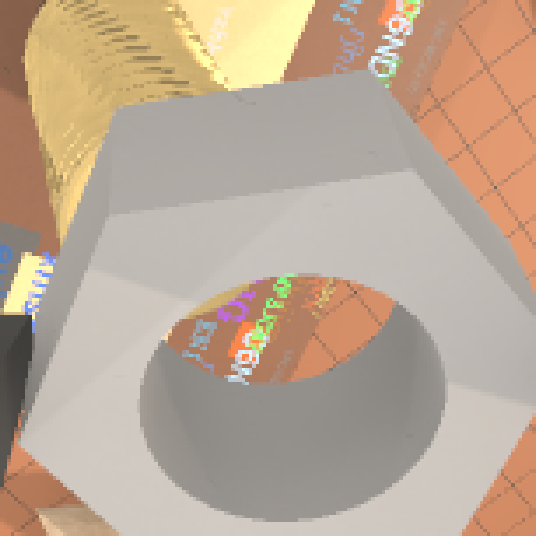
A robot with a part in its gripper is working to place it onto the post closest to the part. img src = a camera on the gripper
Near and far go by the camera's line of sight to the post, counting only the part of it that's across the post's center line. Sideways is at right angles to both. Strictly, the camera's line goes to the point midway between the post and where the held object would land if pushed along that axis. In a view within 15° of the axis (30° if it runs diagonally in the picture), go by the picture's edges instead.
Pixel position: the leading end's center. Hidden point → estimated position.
(272, 276)

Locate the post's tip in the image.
(175, 223)

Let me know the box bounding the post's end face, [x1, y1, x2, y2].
[66, 121, 281, 317]

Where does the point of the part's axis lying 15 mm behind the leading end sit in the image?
(287, 368)

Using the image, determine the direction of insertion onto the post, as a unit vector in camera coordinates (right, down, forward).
[-0.26, -0.29, 0.92]

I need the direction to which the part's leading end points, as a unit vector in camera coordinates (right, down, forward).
[-0.10, -0.33, 0.94]

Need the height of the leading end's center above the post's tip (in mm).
12

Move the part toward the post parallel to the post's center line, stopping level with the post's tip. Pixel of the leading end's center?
(244, 221)

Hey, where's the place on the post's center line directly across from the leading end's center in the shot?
(198, 279)

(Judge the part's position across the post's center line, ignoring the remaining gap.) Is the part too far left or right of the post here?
right

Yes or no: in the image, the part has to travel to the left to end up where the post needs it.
Yes

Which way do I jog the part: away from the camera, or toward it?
toward

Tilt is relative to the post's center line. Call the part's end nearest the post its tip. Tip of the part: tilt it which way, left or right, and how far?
9° to the left
